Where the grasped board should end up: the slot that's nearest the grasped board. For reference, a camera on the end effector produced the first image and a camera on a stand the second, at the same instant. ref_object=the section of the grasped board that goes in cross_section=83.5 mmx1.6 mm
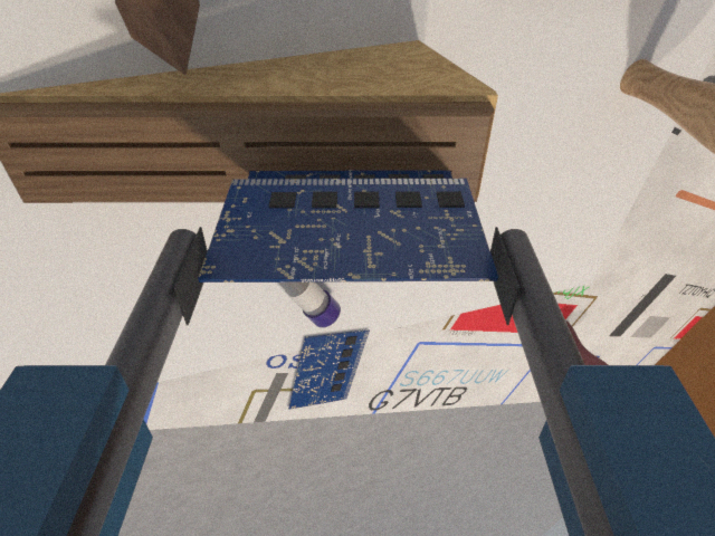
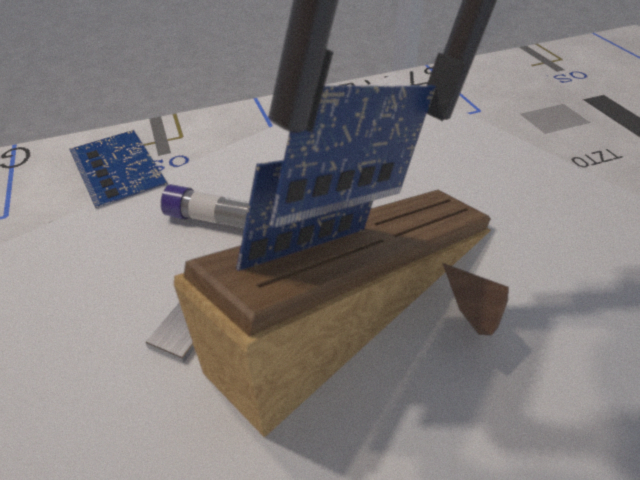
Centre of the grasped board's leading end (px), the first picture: (349, 180)
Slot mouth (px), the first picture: (349, 144)
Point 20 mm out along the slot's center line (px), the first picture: (349, 170)
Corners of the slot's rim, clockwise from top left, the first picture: (247, 142), (452, 142), (451, 147), (248, 147)
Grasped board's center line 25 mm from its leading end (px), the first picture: (349, 222)
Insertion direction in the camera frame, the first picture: [0.00, -0.66, 0.75]
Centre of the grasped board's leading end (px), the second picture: (343, 207)
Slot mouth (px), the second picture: (328, 260)
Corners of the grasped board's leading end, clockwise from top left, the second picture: (273, 225), (395, 192), (397, 194), (276, 227)
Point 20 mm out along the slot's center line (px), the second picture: (339, 221)
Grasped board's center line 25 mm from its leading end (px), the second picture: (359, 152)
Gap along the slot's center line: 26.6 mm
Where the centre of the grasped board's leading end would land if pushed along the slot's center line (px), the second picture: (328, 260)
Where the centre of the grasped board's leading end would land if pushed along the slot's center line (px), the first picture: (350, 144)

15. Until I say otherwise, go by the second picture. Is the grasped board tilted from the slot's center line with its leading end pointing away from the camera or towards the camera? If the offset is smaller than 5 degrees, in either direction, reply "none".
none
